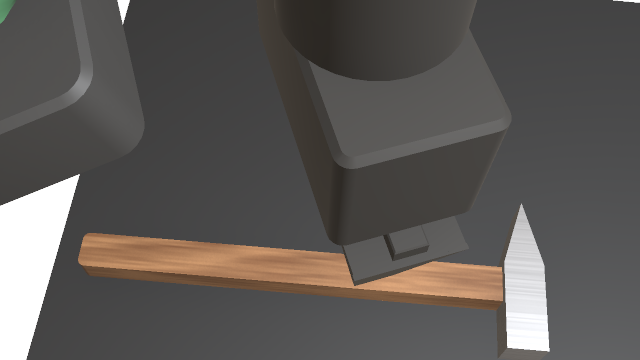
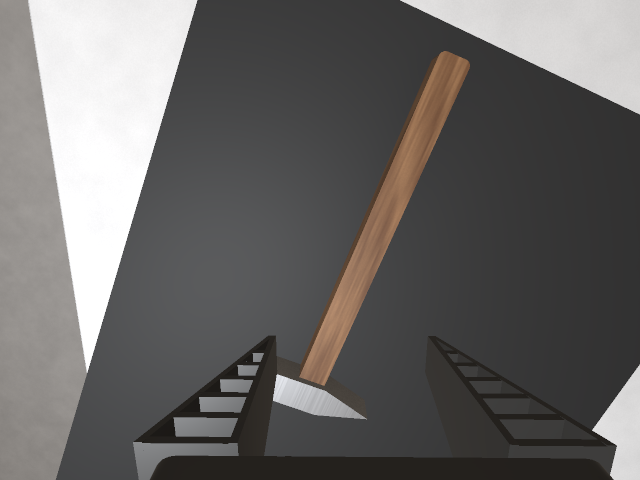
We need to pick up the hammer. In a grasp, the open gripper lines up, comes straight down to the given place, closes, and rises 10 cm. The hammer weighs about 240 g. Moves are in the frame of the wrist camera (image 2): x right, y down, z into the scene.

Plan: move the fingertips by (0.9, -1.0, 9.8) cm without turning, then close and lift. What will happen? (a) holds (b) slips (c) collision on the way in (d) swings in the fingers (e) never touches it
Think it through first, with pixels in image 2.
Open fingertips: (308, 291) and (398, 291)
Their height above the table: 1.9 cm
Way in: clear.
Between the pads: nothing. They close 0.3 cm short of it.
Answer: e
